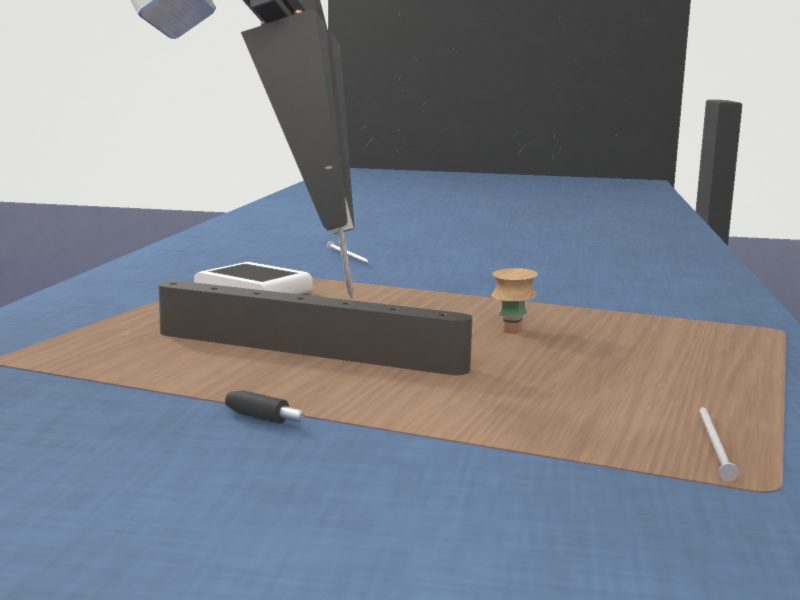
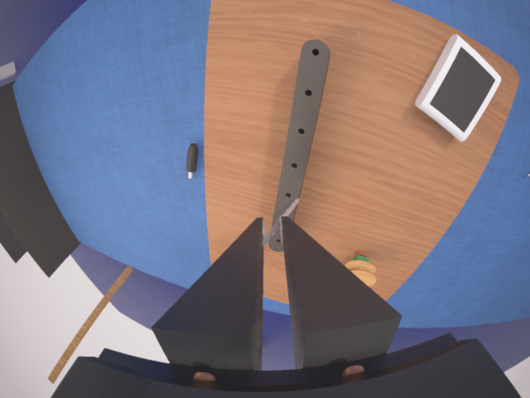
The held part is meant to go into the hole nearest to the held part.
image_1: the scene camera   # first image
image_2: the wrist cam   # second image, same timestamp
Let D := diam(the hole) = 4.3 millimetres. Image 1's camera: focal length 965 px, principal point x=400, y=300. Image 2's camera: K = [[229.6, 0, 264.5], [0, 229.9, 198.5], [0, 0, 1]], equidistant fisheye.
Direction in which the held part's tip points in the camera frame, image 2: [0.45, -0.42, 0.79]
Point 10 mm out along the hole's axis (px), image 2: x=285, y=202
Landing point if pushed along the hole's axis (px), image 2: x=298, y=197
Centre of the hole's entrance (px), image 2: x=288, y=195
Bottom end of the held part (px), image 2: x=298, y=198

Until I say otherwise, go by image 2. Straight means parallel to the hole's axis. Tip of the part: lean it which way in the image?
Left

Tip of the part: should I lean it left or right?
Left.

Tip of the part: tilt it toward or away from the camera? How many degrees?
Toward, 4.7°
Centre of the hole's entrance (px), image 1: x=346, y=303
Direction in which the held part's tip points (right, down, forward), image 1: [0.14, 0.92, 0.36]
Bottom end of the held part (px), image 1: x=351, y=298
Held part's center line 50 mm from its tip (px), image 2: x=272, y=231
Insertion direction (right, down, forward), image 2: [0.29, -0.56, 0.77]
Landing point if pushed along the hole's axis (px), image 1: x=351, y=300

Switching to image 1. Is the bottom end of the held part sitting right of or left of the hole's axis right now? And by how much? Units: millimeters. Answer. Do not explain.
Right, 3.0 mm

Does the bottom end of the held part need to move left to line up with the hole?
Yes

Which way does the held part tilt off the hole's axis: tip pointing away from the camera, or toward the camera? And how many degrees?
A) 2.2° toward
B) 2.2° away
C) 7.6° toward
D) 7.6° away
D

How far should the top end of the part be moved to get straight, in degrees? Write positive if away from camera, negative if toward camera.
+7.6°
